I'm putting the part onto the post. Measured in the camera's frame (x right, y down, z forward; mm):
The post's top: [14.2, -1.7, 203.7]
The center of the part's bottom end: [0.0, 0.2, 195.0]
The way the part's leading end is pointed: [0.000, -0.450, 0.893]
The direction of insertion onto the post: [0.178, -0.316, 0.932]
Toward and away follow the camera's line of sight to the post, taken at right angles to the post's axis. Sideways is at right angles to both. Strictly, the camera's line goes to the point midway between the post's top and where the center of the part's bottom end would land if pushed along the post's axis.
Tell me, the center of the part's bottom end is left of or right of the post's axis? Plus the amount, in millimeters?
left, 11.8 mm
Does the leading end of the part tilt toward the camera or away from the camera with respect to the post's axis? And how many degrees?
toward, 4°
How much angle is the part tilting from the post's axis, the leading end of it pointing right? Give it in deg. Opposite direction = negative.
-12
